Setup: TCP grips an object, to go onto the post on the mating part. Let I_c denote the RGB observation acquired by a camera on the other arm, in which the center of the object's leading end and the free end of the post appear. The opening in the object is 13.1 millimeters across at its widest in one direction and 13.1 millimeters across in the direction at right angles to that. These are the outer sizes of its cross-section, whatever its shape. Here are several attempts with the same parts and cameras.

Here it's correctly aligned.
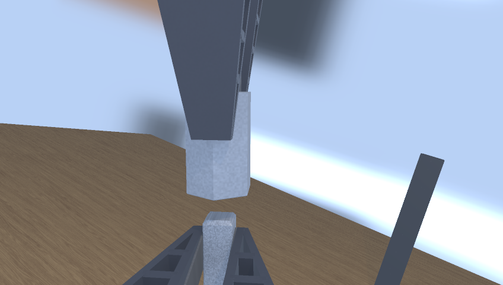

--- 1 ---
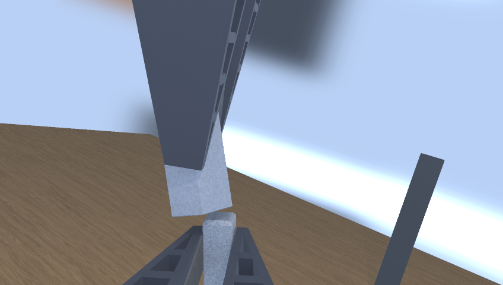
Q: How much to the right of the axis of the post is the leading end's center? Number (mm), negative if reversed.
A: -7.3
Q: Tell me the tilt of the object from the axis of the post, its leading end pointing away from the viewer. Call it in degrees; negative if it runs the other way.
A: -10
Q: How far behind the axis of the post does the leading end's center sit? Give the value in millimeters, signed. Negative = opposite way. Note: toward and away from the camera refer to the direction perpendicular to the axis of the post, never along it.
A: 1.3

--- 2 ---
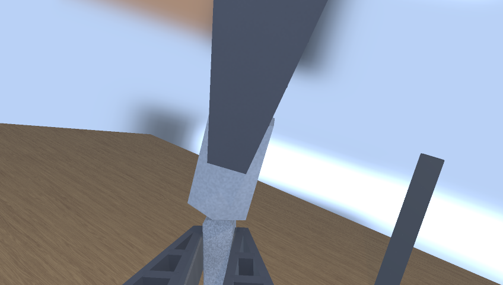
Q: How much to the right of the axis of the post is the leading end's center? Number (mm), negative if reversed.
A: -0.1
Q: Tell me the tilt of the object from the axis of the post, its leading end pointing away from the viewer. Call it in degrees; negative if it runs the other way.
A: 9
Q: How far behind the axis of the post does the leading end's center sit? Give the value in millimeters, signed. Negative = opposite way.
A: 0.1

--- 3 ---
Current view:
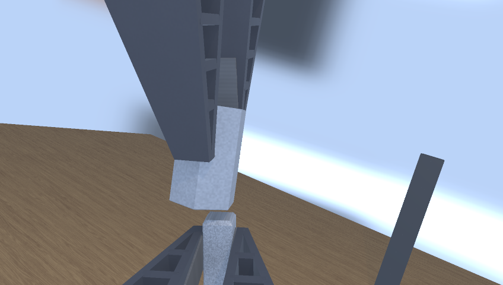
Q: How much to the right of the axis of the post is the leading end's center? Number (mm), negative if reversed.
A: -7.3
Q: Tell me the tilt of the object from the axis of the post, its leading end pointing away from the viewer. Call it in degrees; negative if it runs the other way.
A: -5
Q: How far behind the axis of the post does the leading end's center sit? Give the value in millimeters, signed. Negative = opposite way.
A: 1.3

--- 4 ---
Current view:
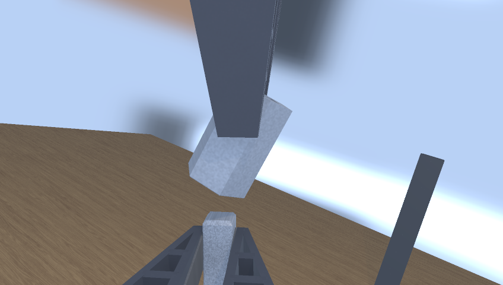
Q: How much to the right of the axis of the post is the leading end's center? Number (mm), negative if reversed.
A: -1.8
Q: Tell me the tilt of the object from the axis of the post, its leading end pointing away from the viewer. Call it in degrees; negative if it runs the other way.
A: 5

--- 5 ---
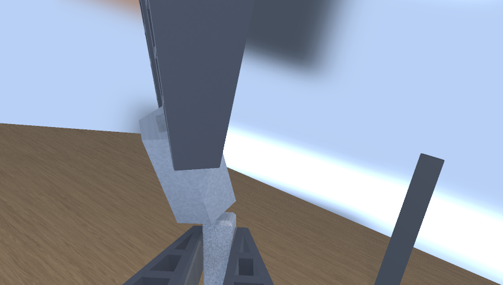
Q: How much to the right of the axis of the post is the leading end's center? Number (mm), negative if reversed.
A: -6.8
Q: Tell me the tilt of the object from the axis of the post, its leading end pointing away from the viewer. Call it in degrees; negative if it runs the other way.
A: 25
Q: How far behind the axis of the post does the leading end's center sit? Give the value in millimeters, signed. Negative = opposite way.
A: -1.6

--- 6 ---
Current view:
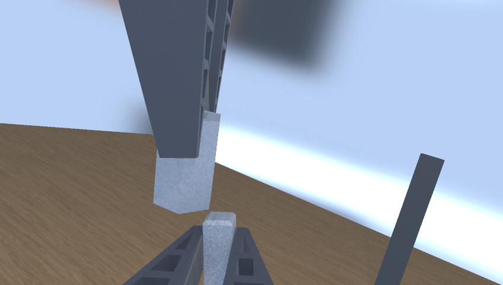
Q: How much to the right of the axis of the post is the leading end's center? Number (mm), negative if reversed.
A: -16.0
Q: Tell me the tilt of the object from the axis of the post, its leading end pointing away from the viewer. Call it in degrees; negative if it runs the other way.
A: 8
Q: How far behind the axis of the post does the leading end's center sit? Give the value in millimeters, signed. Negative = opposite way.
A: 15.7

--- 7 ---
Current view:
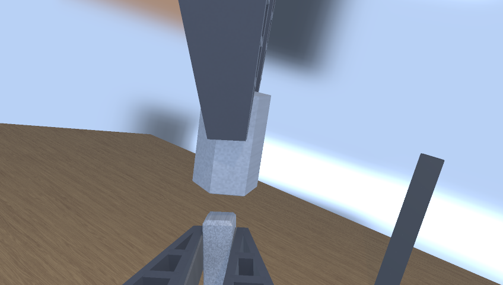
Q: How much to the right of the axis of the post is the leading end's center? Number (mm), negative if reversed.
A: 2.3
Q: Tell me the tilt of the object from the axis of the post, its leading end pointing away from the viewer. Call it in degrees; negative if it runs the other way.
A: 4
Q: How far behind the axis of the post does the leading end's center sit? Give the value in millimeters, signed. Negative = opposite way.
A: 5.0
